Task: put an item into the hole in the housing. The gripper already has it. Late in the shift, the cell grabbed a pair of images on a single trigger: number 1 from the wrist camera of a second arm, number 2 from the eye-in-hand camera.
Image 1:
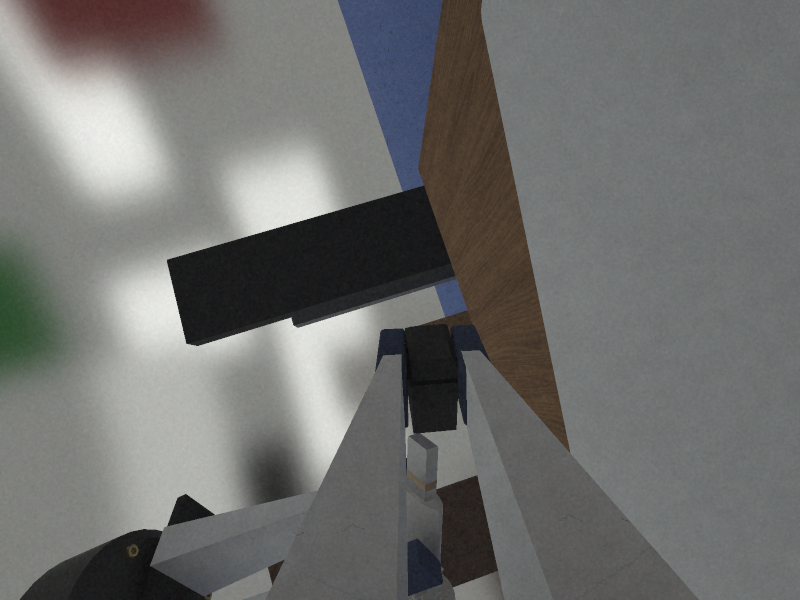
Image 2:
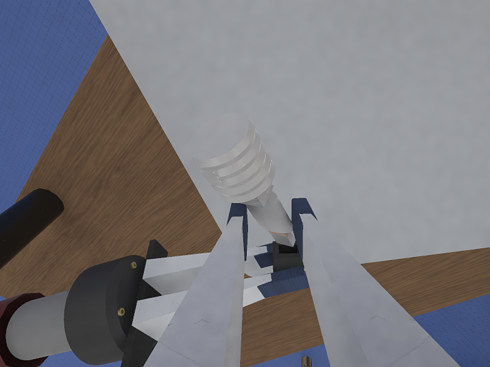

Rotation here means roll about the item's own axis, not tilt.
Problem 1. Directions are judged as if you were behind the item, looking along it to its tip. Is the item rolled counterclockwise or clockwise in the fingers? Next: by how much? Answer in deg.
Clockwise, 27°
